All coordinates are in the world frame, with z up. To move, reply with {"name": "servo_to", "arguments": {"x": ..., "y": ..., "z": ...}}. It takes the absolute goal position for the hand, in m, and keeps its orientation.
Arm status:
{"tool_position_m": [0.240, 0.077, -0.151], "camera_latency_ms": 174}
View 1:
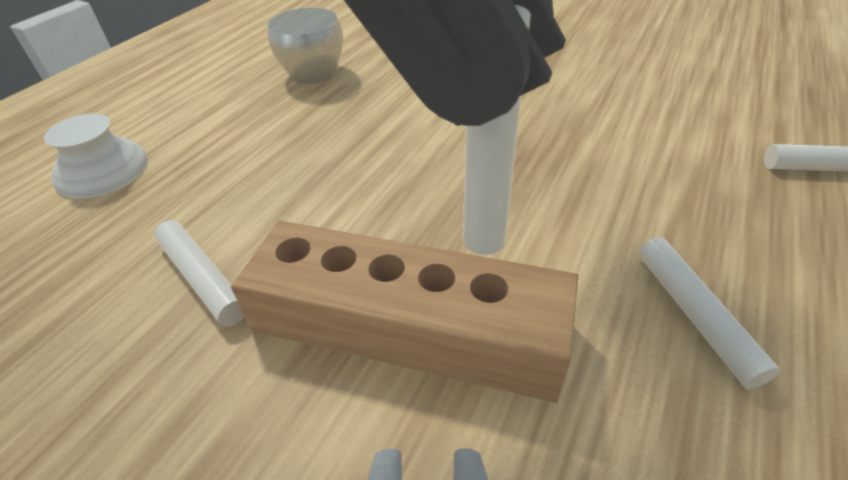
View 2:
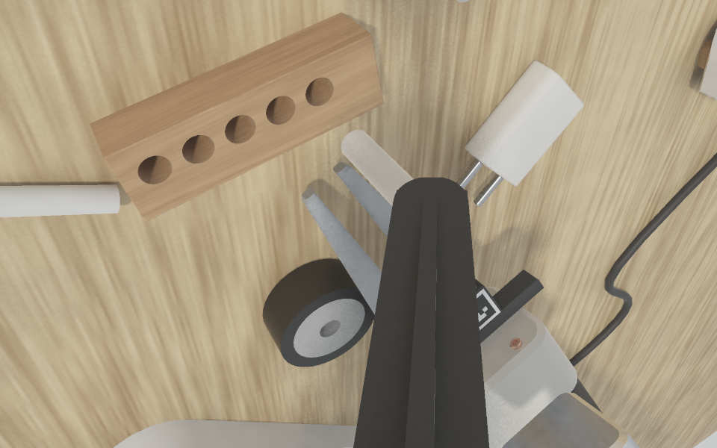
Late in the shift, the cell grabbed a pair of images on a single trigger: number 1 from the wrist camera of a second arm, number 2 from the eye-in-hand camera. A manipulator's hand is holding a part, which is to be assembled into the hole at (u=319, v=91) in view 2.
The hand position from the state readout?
[0.240, 0.077, -0.151]

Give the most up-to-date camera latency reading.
174 ms
